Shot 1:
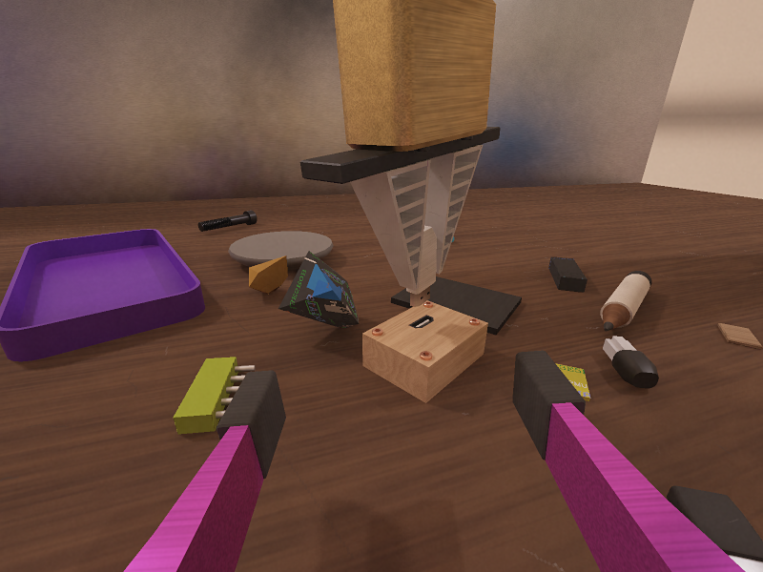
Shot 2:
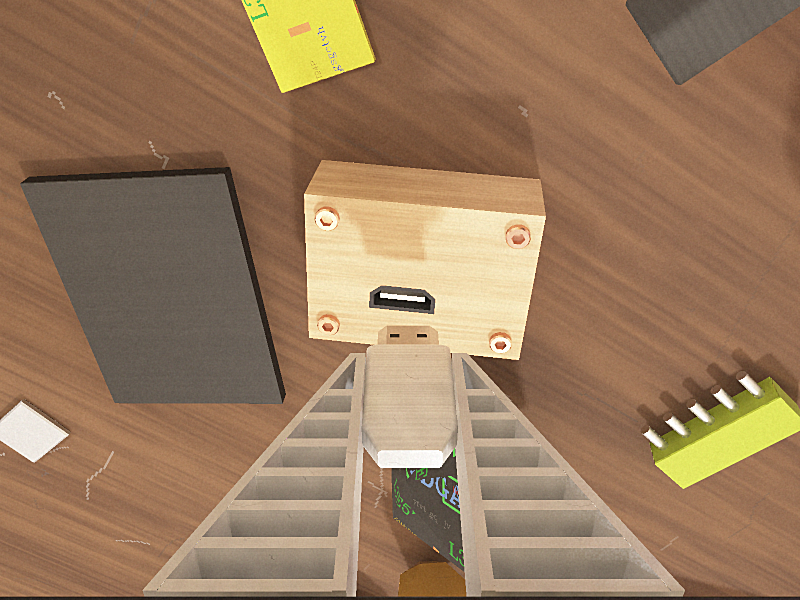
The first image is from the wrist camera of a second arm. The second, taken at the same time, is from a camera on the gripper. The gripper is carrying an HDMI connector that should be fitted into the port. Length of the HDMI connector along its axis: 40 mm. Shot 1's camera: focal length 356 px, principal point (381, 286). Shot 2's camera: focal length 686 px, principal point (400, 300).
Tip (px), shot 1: (421, 301)
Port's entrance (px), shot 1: (422, 322)
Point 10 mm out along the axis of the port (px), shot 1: (423, 305)
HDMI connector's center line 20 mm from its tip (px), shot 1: (421, 267)
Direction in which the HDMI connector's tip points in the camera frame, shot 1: [0.05, 0.88, 0.47]
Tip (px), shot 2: (408, 332)
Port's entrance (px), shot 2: (402, 299)
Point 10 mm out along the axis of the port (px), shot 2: (397, 322)
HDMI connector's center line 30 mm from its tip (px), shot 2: (409, 422)
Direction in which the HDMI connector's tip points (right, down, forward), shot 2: [0.00, -0.56, 0.83]
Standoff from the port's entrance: 14 mm
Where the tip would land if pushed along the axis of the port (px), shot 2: (413, 299)
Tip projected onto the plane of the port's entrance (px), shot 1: (420, 324)
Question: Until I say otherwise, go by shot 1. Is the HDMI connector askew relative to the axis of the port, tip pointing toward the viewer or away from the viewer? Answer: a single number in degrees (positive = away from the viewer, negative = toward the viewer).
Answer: 5
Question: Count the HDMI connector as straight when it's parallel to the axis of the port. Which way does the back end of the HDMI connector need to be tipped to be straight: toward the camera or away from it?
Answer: The back end needs to be tipped away from the camera.
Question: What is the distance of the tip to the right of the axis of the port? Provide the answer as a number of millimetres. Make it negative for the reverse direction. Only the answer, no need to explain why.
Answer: -1
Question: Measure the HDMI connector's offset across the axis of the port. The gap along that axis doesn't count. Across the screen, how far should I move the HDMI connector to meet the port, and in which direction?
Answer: 1 mm to the right
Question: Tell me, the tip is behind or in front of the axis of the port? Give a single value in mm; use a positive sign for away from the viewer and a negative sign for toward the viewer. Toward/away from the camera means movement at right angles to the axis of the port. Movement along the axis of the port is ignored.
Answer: -2
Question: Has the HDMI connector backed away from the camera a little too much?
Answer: No
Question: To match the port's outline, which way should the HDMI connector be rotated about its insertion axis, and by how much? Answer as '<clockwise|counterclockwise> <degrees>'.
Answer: clockwise 3
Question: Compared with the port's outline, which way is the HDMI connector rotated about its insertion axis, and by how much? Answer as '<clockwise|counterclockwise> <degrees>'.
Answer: counterclockwise 3
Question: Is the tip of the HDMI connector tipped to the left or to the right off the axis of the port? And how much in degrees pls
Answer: Right, 3°
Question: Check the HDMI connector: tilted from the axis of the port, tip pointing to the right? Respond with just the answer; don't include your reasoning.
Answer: Yes
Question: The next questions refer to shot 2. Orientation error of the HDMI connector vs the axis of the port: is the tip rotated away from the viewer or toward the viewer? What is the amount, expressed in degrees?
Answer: Away, 1°
